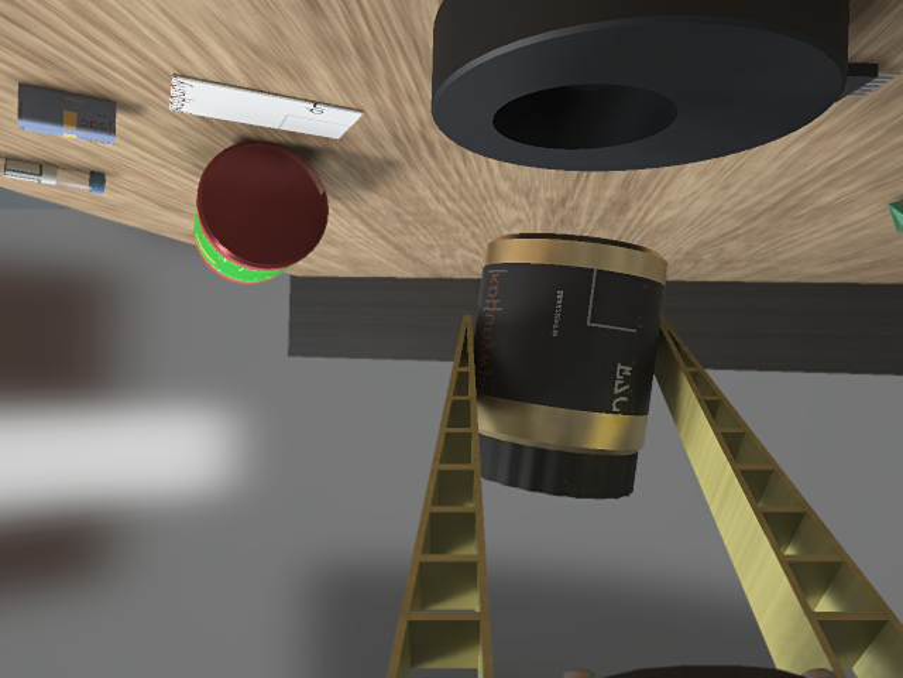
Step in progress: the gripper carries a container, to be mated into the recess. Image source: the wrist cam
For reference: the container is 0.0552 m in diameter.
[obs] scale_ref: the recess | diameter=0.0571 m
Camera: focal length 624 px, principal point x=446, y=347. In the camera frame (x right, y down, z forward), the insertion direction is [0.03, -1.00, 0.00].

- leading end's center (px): x=575, y=250
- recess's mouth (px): x=582, y=121
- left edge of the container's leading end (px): x=493, y=243
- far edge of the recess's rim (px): x=581, y=149
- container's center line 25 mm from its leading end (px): x=564, y=331
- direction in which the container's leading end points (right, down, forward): [0.13, -0.99, -0.01]
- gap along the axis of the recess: 42 mm
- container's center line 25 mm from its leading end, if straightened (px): x=572, y=331
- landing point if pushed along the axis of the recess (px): x=578, y=114
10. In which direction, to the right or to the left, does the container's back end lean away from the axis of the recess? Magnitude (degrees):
left, 5.7°
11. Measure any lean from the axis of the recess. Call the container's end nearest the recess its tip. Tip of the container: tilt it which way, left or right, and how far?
5.7° to the left
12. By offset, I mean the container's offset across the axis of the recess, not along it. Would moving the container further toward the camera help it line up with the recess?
No
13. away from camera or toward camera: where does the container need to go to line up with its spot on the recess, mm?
away from camera, 6 mm
